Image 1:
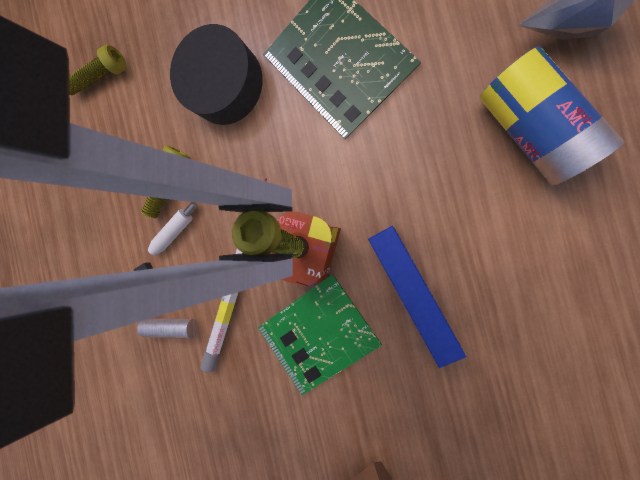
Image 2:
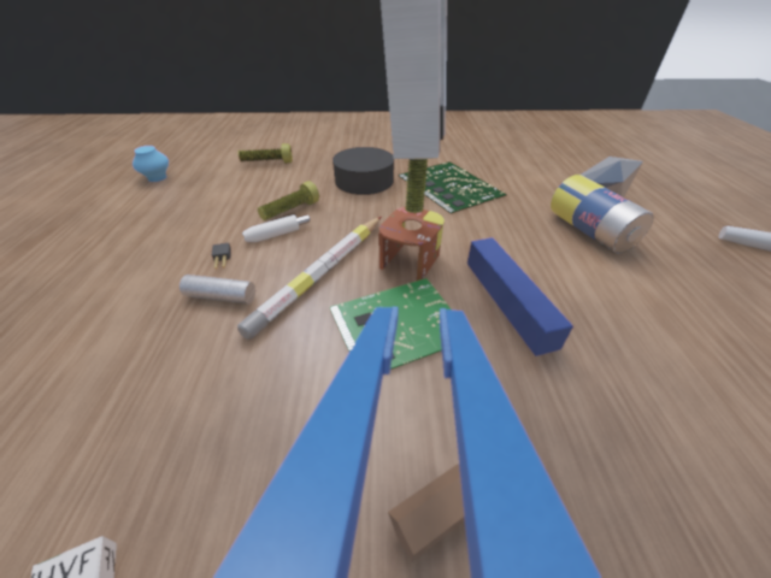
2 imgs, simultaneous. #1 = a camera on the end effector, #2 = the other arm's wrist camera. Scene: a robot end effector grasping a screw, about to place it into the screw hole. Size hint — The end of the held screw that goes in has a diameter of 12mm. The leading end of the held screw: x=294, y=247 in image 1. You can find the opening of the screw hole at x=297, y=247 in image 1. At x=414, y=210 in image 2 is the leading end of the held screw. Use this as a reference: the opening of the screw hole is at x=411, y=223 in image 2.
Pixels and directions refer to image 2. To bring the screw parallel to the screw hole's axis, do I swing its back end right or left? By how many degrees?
1.1 degrees left
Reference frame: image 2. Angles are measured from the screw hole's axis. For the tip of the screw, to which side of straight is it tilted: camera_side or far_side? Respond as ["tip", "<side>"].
["tip", "camera_side"]
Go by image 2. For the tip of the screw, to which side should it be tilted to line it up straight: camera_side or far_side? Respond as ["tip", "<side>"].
["tip", "far_side"]
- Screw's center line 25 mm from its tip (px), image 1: x=276, y=240
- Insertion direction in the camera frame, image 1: [0.25, -0.02, 0.97]
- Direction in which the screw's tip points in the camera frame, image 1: [0.25, 0.15, 0.96]
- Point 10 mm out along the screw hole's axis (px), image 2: x=412, y=209
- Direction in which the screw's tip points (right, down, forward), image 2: [-0.03, 0.84, 0.54]
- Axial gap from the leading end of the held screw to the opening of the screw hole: 9.3 mm
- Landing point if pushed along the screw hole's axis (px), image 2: x=413, y=223
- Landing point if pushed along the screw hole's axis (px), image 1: x=299, y=246
